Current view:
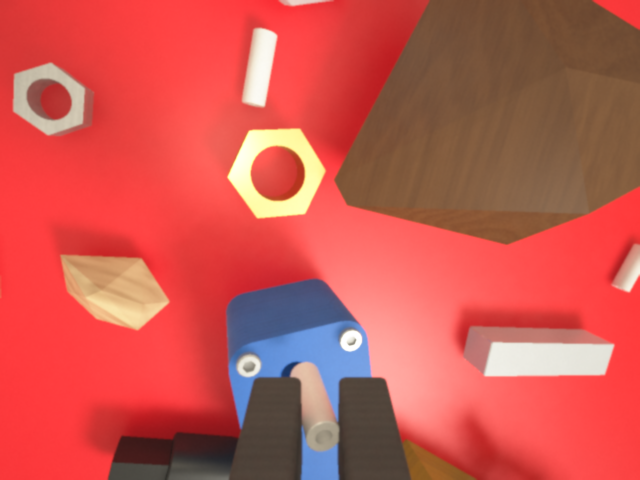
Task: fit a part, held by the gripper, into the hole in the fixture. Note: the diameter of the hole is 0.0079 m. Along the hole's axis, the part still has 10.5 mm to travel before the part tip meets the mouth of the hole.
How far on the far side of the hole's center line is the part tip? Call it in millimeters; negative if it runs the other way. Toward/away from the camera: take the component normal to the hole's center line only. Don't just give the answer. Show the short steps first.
Tip at [304, 374], hole at [295, 375]
Gap along the axis ≈ 10.5 mm
Pushed straight in, it lands at [296, 353]
Its miss has a component of 20.1 px to the near side
Scale that way ≈ 3.17 px/mm
Offset = 20.1 / 3.17 = 6.3 mm
Answer: -6.3

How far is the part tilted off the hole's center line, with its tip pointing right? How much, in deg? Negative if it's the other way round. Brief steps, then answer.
Tip at [304, 374]
20 mm back along its center line: [322, 433]
If it were straight, that would be at [326, 430]
The difference has a component of 4.1 px left
At about 5.12 px/mm, that's 4.1 / 5.12 = 0.8 mm
Its back end leans asin(0.8 / 20) = 2° that way, so its tip points right
Answer: 2

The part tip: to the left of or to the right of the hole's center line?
right

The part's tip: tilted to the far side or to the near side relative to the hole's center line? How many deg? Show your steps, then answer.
If it were straight, the part would be seen about 35° from end-on
It's seen about 36° from end-on
Its back end leans 36 - 35 = 1° to the far side, so its tip points to the near side
Answer: near side, 1 degree
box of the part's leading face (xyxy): [290, 362, 318, 387]
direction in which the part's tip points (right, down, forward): [-0.22, -0.25, 0.94]
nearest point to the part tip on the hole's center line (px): [303, 399]
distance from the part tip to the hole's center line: 6.8 mm
